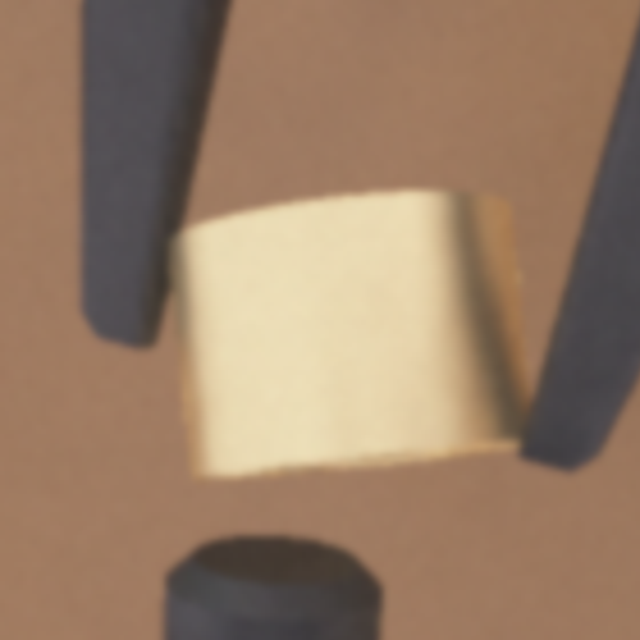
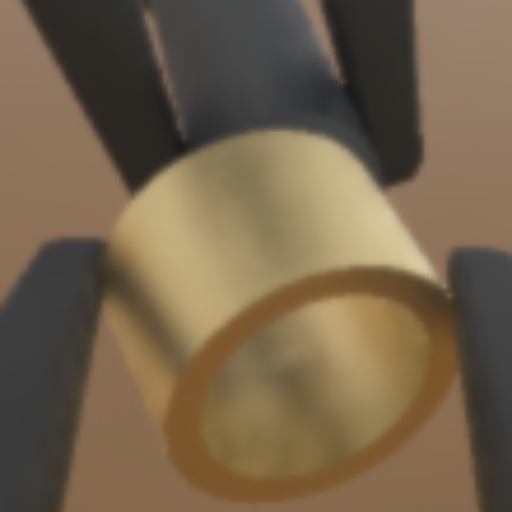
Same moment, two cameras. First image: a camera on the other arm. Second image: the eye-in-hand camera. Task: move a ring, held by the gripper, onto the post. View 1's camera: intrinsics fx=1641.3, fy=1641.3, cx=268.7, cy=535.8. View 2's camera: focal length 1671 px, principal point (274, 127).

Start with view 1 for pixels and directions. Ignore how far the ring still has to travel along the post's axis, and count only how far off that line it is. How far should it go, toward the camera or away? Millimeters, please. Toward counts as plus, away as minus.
-2.3 mm
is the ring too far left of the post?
no
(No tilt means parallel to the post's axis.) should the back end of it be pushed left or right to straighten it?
right
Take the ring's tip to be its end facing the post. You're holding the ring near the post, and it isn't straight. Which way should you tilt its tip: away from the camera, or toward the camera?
away
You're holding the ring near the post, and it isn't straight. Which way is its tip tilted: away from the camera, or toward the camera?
toward
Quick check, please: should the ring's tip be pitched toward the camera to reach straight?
No
